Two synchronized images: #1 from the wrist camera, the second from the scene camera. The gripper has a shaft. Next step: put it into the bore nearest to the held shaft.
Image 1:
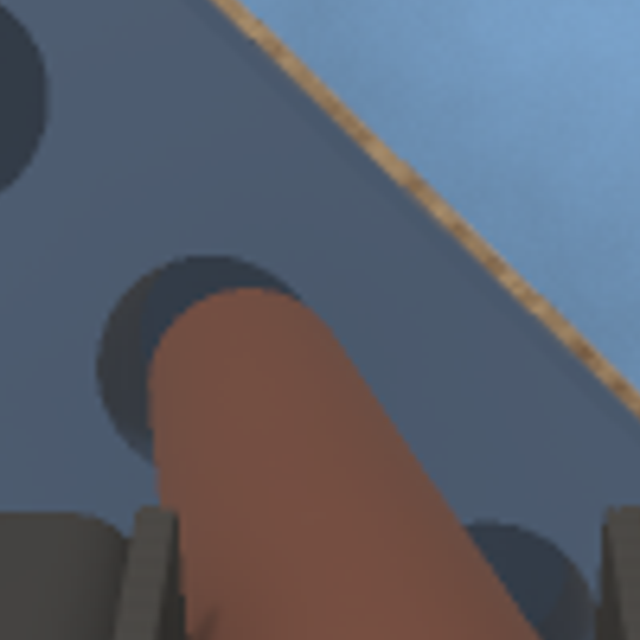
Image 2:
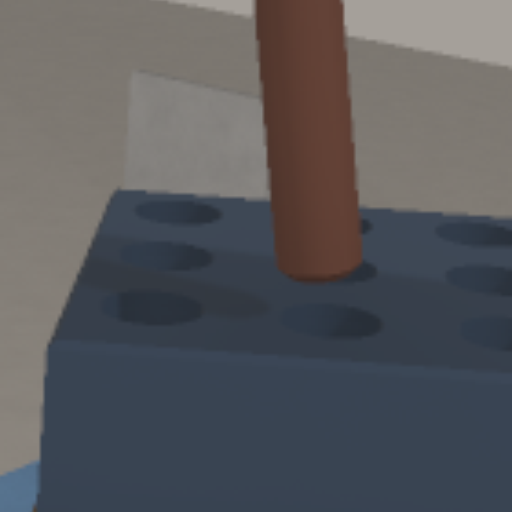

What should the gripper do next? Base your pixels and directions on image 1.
Swing the shaft's tail end 8° left and 4° toward the top of the picture, pivoting on its tip. Move the shaft 0.4 cm left. Then push it straight in.

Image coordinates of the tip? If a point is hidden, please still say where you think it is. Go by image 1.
(246, 382)

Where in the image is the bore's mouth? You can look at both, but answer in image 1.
(210, 369)

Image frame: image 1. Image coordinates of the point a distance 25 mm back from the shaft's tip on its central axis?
(272, 454)

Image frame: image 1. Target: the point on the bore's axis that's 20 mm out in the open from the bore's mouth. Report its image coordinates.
(185, 401)

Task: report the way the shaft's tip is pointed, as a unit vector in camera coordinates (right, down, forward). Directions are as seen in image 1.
[-0.14, -0.06, 0.99]

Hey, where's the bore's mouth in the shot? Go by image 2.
(330, 320)

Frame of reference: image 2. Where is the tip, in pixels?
(320, 271)

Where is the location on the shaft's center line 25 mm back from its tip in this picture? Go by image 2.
(309, 140)

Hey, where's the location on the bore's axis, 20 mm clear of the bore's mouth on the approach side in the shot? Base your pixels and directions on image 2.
(338, 215)

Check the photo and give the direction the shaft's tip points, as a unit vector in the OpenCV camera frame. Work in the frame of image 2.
[0.08, 0.99, 0.15]

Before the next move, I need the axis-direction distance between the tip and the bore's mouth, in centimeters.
1.0

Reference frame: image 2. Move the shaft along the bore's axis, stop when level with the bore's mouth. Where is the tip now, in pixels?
(316, 324)

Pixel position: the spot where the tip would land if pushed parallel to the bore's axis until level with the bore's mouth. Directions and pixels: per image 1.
(255, 367)

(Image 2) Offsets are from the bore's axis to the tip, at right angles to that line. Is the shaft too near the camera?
Yes

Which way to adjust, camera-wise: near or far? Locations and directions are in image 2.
Far.

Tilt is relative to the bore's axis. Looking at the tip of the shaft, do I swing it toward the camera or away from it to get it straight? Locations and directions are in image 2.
Toward

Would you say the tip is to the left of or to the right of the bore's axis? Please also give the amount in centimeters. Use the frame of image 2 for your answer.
0.3 cm left
